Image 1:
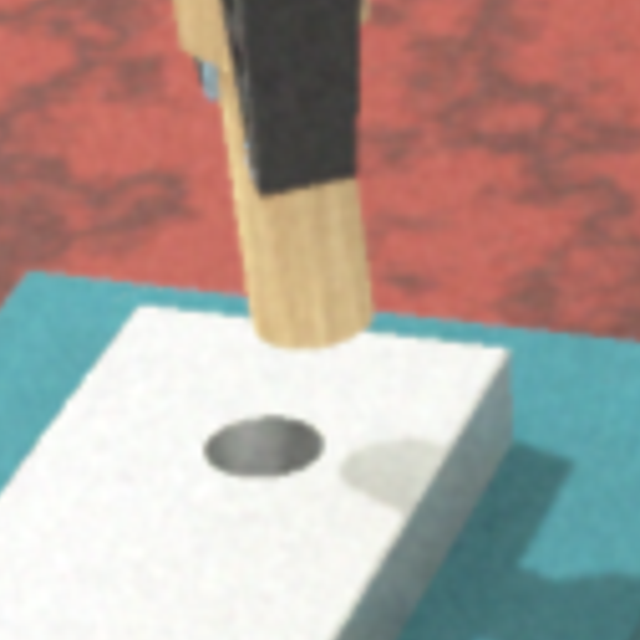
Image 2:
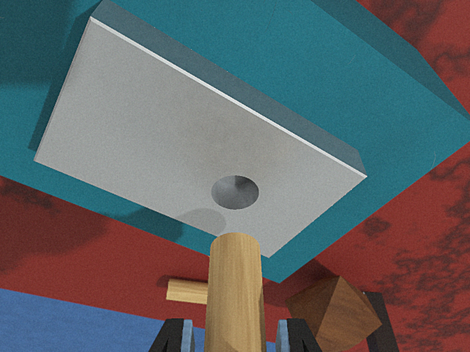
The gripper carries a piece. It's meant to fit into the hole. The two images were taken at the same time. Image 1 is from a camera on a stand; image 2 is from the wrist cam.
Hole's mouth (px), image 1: (264, 447)
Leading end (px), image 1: (312, 319)
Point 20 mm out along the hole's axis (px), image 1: (253, 309)
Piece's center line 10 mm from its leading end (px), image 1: (303, 250)
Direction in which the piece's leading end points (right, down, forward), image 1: [0.07, 0.87, 0.50]
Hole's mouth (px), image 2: (235, 193)
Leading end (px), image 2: (235, 249)
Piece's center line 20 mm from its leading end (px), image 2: (235, 307)
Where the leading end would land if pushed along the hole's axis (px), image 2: (235, 208)
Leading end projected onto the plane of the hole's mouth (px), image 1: (321, 436)
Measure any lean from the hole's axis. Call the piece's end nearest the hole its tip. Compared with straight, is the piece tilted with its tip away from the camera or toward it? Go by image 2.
It's tilted with its tip away from the camera.
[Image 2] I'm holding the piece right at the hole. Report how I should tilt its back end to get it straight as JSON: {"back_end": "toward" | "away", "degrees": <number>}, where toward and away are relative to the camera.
{"back_end": "away", "degrees": 3}
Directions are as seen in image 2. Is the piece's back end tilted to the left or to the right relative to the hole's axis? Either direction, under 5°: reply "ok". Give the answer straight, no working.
ok
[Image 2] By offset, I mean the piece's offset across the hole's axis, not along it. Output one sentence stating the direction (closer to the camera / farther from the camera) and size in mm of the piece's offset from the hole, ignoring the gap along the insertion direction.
The piece is 7 mm farther from the camera.
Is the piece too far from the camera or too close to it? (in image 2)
Too far from the camera, by 7 mm.
